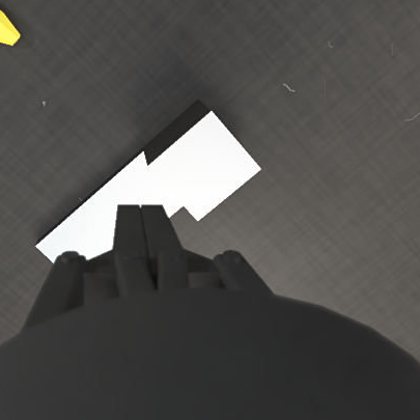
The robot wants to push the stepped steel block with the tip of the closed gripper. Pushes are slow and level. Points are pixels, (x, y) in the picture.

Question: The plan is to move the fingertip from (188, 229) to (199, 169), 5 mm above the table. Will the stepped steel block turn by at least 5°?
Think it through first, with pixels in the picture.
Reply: In the picture, it goes mostly up.
The center of mass is at (169, 178). Projected to the push's height, it's at (167, 172).
The push's line passes right of the center of mass.
Pushing up, right of the center of mass, turns it counterclockwise.
Answer: Yes
